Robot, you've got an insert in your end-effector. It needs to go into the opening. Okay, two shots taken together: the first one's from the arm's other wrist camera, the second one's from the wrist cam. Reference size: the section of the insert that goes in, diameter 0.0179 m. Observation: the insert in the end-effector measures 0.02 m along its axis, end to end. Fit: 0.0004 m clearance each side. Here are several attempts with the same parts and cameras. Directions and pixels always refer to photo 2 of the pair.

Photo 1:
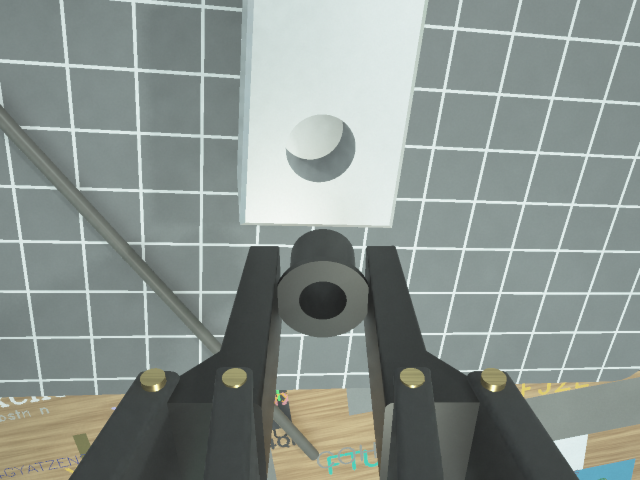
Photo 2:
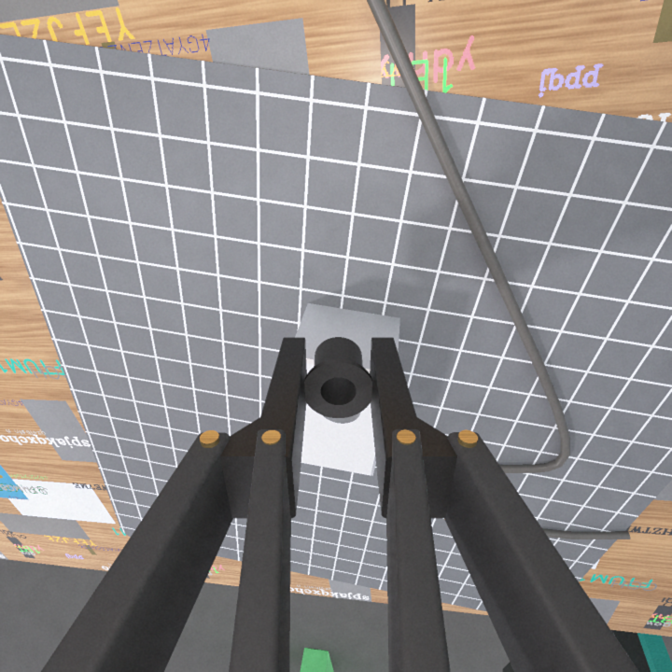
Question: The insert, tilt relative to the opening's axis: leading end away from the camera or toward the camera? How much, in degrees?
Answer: Away, 6°
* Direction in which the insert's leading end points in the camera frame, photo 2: [0.00, -0.52, 0.86]

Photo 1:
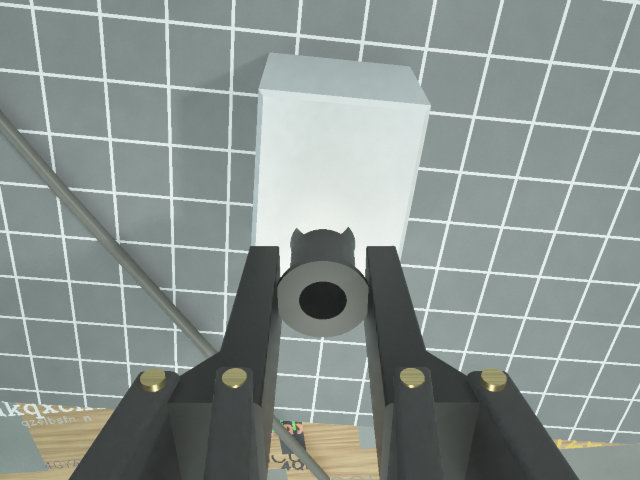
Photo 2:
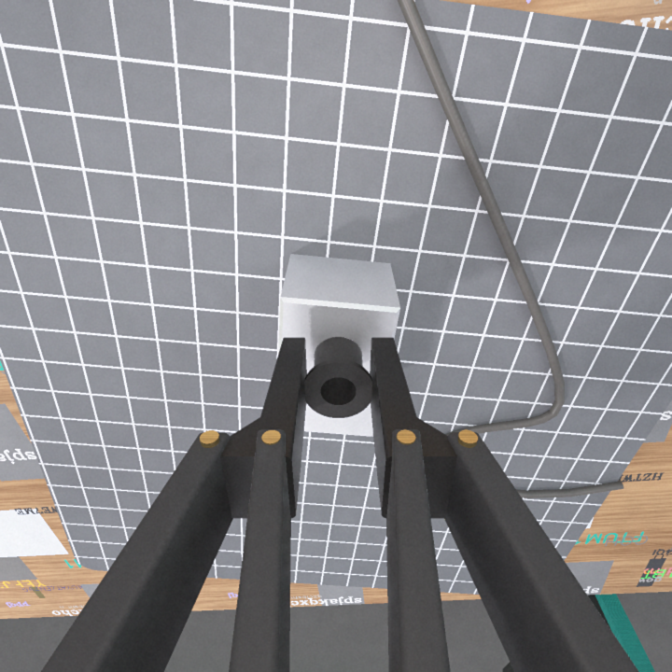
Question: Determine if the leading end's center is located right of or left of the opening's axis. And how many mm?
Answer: 0.0 mm
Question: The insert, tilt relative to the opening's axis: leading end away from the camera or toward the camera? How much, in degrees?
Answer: Away, 1°
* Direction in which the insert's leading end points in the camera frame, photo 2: [0.00, -0.52, 0.86]
